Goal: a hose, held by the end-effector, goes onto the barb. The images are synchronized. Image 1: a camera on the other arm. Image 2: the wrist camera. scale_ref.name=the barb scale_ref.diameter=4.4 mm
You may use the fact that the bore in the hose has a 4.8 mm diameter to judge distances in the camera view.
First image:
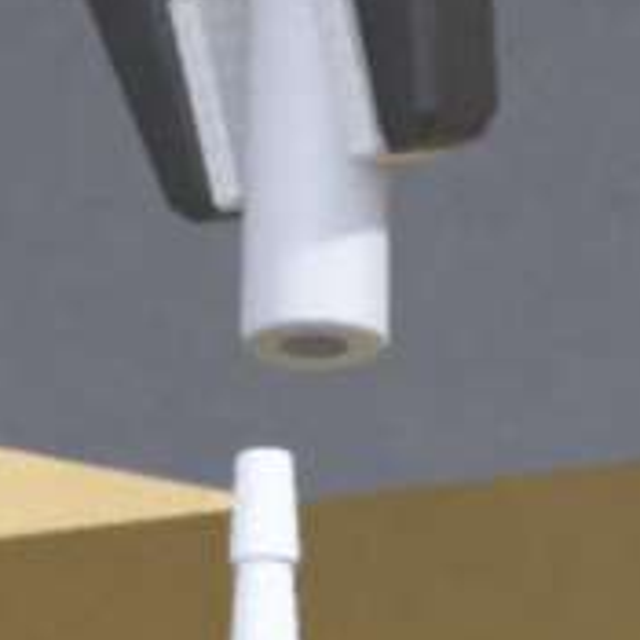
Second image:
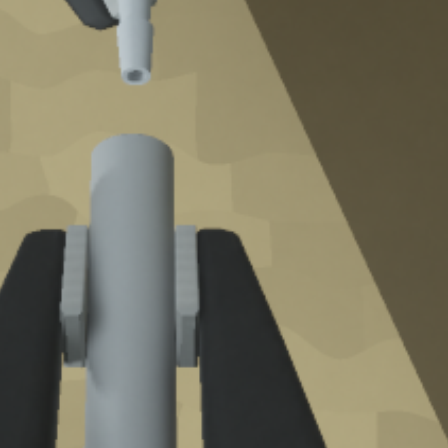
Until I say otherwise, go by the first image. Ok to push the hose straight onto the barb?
No. Shift the hose 3.2 mm to the left and 2.6 mm nearer to the camera. Then slide it straight on.
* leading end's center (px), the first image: (313, 346)
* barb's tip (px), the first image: (263, 457)
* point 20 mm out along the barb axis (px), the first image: (263, 159)
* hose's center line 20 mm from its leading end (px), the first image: (318, 59)
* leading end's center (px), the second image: (132, 155)
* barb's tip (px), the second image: (136, 76)
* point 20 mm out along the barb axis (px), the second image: (138, 223)
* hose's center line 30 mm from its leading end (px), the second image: (131, 395)
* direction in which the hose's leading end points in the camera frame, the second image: [0.00, -0.88, 0.48]
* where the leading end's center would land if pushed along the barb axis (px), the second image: (131, 98)
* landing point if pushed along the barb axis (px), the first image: (314, 468)
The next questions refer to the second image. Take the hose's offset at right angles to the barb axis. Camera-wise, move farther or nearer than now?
Nearer
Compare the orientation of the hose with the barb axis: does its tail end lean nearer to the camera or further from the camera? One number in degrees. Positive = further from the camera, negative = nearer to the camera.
0.8
